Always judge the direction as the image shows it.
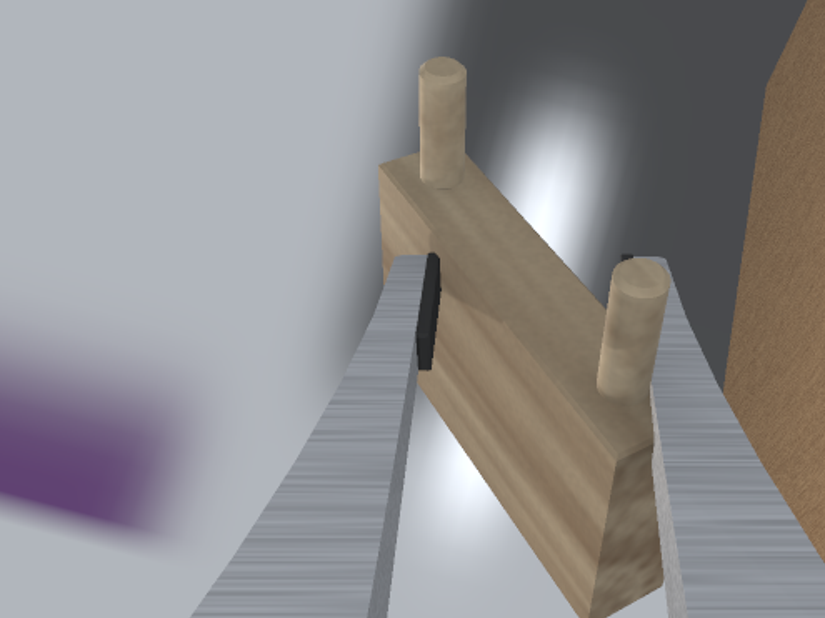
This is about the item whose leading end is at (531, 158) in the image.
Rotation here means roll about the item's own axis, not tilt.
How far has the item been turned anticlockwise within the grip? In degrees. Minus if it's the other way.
32

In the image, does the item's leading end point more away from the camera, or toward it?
Toward

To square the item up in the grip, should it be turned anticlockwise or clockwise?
Clockwise
